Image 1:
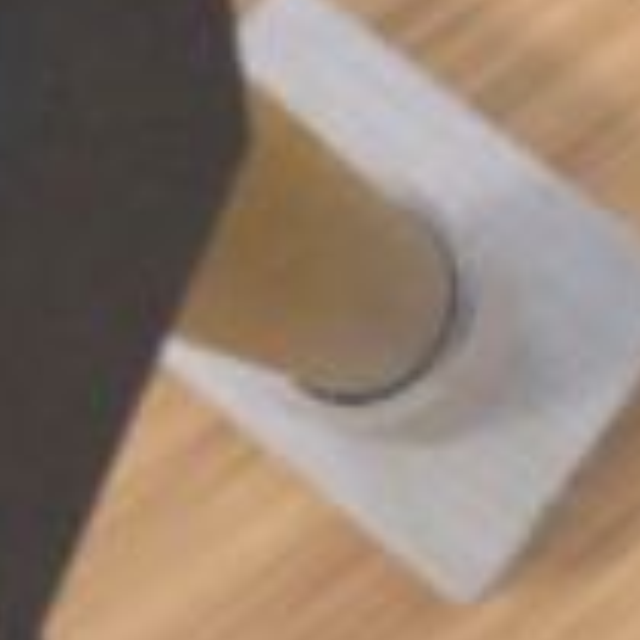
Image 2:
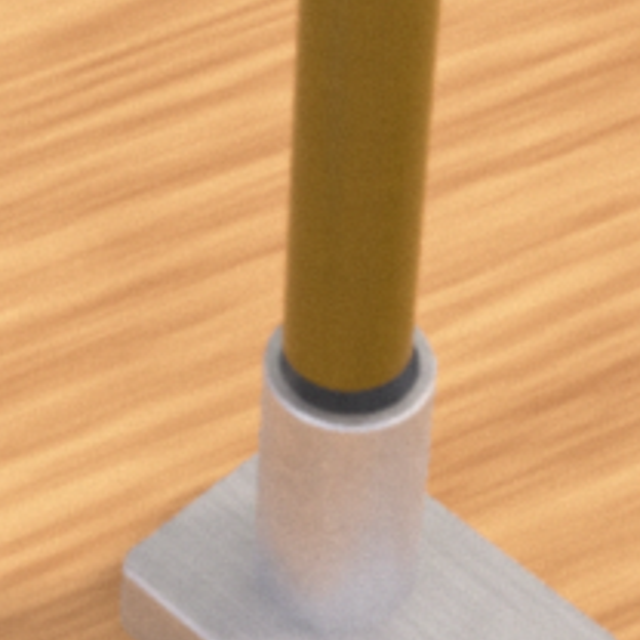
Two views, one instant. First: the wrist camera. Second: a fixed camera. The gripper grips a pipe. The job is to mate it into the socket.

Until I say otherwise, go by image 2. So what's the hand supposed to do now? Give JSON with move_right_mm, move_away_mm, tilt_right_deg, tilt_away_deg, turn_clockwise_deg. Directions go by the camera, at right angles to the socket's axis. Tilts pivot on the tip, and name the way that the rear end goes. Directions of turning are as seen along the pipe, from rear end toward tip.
{"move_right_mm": 0.4, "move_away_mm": 0.0, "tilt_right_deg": 0, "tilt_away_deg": 0, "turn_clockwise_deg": 0}
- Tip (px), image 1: [357, 295]
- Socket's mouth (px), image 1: [359, 300]
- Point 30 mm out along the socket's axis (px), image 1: [288, 259]
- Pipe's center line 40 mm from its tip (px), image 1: [258, 239]
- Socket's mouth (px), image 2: [349, 361]
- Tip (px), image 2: [347, 340]
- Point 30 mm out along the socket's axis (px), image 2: [363, 167]
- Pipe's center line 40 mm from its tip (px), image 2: [364, 72]
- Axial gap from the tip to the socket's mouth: 3.4 mm
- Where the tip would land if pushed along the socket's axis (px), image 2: [346, 361]
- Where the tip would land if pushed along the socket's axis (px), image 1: [364, 299]
